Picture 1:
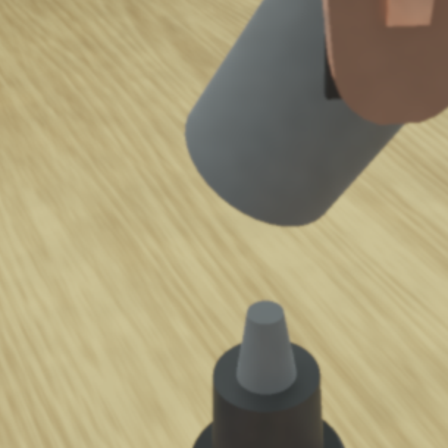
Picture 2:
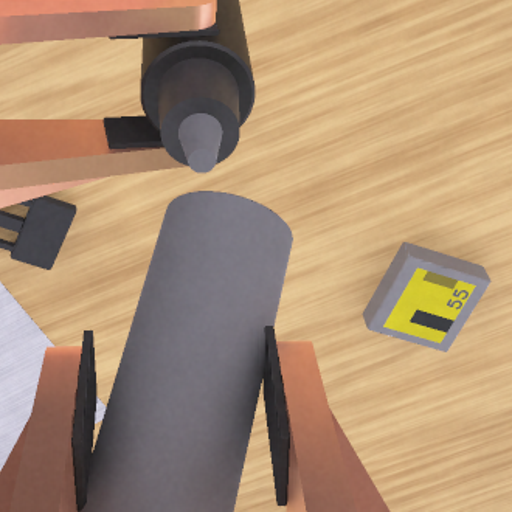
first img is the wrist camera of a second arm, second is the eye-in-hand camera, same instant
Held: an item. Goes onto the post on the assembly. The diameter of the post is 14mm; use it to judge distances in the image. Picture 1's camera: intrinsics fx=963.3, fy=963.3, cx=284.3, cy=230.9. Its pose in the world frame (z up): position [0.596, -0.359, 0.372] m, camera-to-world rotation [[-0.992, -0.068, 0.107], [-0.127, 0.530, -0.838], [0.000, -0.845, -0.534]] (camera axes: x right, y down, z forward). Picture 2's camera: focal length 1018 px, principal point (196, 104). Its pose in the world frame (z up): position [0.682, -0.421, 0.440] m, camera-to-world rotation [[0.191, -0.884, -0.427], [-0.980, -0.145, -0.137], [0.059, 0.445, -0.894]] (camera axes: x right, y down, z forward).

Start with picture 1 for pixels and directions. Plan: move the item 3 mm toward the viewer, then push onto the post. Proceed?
Not yet. Swing the item's tail end 29° to the left and 17° away from the viewer, pivoting on its leading end. Then make that move, and guide it straight on.
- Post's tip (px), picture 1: (265, 312)
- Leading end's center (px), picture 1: (260, 159)
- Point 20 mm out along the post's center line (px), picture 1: (262, 154)
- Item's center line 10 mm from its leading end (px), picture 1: (309, 95)
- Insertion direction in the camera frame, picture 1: [0.00, 0.83, 0.56]
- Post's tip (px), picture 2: (202, 161)
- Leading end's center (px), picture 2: (229, 224)
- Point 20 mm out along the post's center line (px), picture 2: (207, 235)
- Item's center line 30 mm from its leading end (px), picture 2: (172, 443)
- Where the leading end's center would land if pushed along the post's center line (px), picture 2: (222, 160)
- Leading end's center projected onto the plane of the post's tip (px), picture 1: (263, 294)
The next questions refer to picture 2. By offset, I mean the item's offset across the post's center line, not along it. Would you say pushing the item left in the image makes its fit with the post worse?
No
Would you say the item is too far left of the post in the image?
No
